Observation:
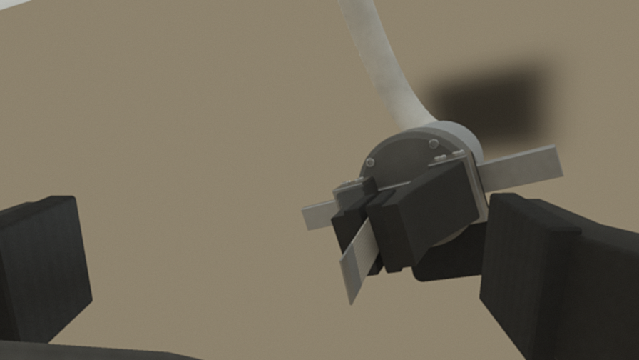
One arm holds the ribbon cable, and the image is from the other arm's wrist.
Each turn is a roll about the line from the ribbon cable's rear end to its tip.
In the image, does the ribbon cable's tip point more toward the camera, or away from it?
Toward

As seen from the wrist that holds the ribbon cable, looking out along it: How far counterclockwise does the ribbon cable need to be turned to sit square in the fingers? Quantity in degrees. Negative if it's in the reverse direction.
-10
